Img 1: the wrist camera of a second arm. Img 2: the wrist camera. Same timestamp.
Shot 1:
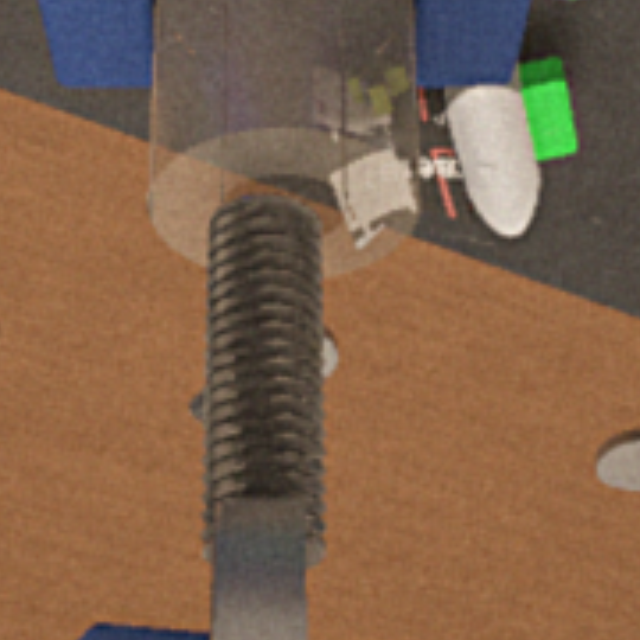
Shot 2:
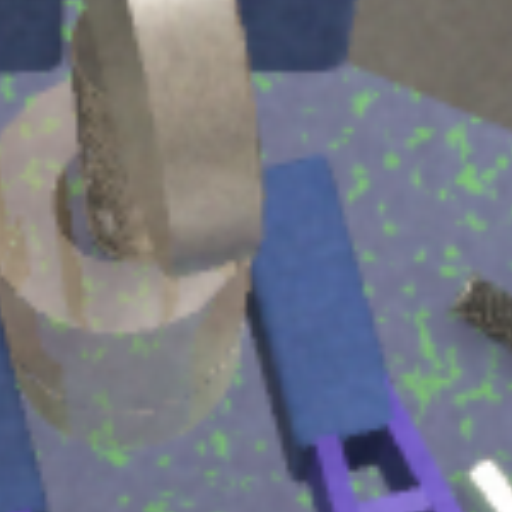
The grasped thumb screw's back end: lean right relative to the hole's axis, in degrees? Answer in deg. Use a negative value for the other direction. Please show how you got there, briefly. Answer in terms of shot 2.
Leading end at [143, 211]
30 mm back along its center line: [138, 43]
If it were straight, that would be at [139, 43]
The difference has a component of 1.3 px left
At about 14.18 px/mm, that's 1.3 / 14.18 = 0.1 mm
Its back end leans asin(0.1 / 30) = 0° that way
Answer: 0
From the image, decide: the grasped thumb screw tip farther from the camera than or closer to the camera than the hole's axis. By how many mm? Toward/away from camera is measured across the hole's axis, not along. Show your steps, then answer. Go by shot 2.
Shot 2: leading end at [143, 211], hole at [117, 200]
Shot 1: leading end at [264, 223], hole at [284, 210]
Let g be the gap along the axis, d the offset away from shot 2's camera, and s the offset to the right in shot 2
s ≈ 2.2 mm
In shot 2 it looks -1.0 mm out along the axis: 0.39 g + 0.92 d - 0.01 s = -1.0
In shot 1 it looks 1.1 mm out along the axis: 0.84 g + 0.54 d - 0.11 s = 1.1
Solving: g = 3.1 mm, d = -2.4 mm
Answer: 2.4 mm closer
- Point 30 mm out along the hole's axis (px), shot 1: [284, 532]
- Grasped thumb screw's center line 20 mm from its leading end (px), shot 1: [264, 438]
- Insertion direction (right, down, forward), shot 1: [0.00, -0.93, 0.36]
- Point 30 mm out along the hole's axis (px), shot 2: [109, 35]
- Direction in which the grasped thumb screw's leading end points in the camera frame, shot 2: [0.05, 0.14, 0.99]
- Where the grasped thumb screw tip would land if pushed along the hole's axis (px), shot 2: [143, 225]
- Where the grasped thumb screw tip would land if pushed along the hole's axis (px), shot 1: [264, 193]
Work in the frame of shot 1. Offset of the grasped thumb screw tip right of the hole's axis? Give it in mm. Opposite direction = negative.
-1.7
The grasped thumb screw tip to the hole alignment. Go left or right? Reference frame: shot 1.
Right
